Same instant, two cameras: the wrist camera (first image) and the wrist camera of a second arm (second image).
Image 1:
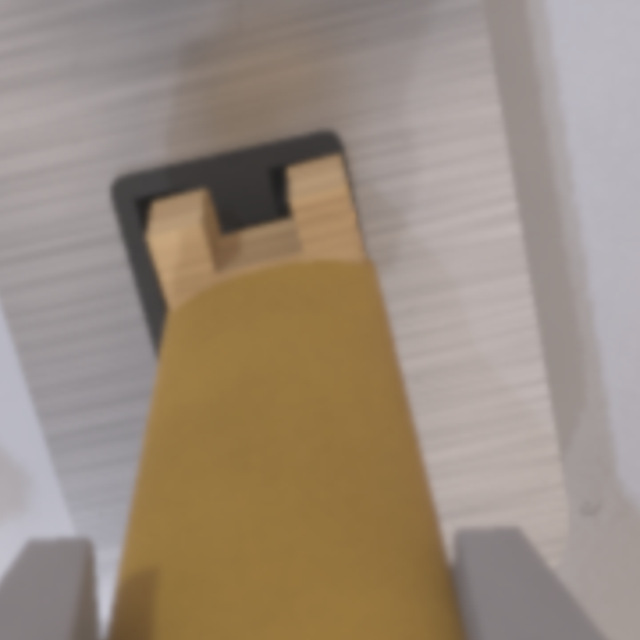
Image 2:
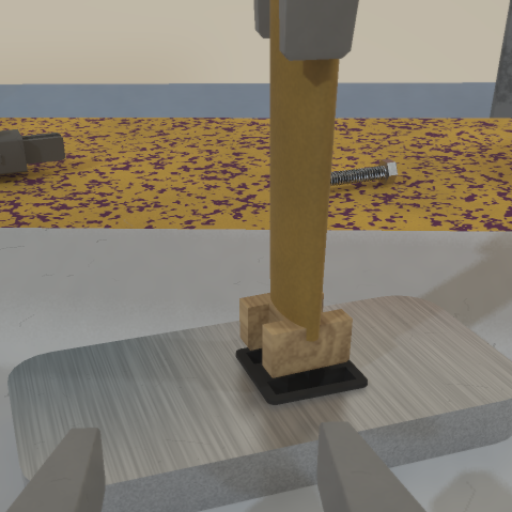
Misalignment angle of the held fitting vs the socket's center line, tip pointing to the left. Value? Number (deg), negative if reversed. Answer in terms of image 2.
0

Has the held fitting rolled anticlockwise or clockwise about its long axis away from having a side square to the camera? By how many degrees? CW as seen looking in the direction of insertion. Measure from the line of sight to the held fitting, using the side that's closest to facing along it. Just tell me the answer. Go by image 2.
Anticlockwise, 26°

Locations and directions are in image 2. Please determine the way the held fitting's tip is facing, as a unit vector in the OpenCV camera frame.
[0.03, 0.84, 0.54]

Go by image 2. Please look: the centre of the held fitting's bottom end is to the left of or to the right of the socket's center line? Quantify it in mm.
Left, 2 mm

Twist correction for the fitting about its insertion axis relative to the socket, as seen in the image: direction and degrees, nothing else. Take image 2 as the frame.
clockwise 2°

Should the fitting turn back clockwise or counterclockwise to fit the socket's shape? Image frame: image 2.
clockwise

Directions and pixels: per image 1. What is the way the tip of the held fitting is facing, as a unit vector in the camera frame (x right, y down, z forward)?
[0.00, -0.45, 0.89]

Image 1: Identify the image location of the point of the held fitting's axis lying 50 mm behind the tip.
(274, 506)

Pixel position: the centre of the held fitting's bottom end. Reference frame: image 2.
(292, 351)

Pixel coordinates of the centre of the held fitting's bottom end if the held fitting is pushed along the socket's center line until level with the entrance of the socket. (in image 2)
(292, 361)

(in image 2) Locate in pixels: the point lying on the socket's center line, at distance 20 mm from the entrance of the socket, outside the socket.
(303, 284)

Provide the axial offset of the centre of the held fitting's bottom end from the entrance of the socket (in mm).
3 mm

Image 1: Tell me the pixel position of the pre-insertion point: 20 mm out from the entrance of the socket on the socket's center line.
(249, 346)

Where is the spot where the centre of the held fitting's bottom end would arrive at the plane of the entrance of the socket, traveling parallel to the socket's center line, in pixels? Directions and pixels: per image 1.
(270, 254)

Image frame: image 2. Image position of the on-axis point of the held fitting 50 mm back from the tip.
(300, 125)

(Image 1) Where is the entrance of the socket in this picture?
(249, 265)

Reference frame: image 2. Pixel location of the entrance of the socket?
(299, 365)

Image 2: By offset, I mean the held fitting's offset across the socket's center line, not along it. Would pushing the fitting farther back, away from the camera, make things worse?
Yes

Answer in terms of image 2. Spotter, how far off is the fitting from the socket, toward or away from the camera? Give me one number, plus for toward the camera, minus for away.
-2 mm

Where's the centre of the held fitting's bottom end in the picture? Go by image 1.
(271, 263)

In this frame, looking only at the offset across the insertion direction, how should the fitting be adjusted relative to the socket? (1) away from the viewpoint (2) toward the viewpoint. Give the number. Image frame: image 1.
1

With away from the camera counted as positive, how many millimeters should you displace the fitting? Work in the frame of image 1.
1 mm

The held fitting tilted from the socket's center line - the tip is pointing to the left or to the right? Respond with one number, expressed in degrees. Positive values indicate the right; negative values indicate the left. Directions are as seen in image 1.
0
